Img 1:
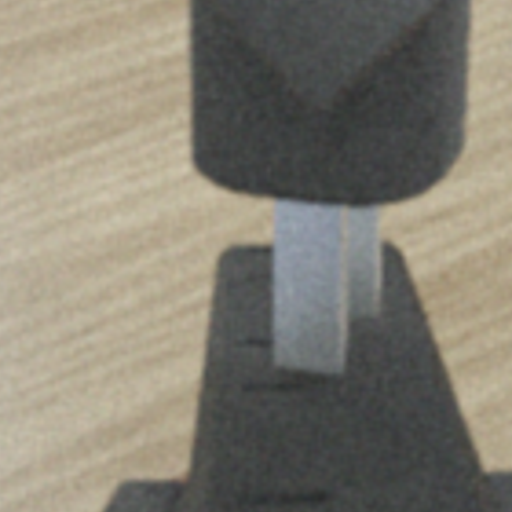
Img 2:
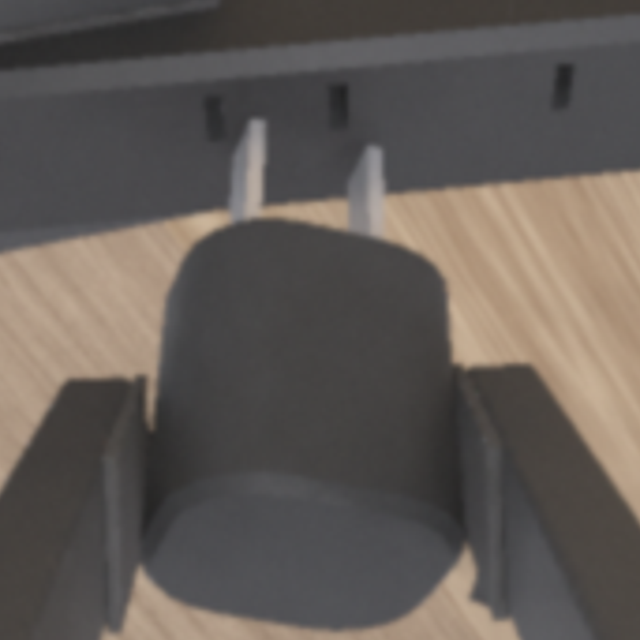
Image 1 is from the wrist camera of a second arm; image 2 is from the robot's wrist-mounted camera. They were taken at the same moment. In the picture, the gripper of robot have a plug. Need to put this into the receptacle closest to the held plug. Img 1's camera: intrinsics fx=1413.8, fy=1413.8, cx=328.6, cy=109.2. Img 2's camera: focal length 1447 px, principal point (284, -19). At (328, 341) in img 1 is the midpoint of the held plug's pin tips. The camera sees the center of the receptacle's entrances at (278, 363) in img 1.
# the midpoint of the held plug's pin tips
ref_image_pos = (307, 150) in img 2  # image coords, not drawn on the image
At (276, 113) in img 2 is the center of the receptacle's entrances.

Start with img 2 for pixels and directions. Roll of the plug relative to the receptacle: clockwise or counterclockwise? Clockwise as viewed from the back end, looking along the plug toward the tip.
Clockwise
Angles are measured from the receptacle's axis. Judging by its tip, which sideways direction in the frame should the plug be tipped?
Left
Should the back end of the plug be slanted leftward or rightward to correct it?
It should be slanted rightward.
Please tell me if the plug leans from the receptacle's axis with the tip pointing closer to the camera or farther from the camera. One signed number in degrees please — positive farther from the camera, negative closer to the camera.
-1
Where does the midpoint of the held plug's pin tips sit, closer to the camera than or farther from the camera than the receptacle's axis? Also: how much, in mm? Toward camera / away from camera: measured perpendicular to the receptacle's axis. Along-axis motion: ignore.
5.1 mm farther
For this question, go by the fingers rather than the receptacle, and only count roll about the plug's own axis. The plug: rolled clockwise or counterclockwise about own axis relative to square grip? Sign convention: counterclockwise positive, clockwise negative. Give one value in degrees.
-19
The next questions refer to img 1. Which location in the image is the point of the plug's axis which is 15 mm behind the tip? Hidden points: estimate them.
(330, 194)
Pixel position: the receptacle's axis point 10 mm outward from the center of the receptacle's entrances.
(275, 260)
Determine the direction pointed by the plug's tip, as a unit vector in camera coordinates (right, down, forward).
[-0.01, 0.96, 0.28]
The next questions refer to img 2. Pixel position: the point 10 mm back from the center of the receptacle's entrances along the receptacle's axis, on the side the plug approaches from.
(286, 185)
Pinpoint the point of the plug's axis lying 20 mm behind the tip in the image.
(304, 310)
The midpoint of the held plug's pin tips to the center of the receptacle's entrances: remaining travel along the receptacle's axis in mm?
1.0 mm
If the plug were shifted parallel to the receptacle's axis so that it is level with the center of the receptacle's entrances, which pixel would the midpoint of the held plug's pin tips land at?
(306, 143)
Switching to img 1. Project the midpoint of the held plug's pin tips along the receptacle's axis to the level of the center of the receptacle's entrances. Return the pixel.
(328, 351)
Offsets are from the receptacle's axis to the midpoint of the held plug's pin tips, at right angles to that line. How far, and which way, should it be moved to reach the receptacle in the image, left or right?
4.9 mm left
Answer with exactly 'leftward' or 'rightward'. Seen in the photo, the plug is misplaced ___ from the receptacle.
rightward
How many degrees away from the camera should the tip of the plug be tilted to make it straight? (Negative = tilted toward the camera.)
-7°
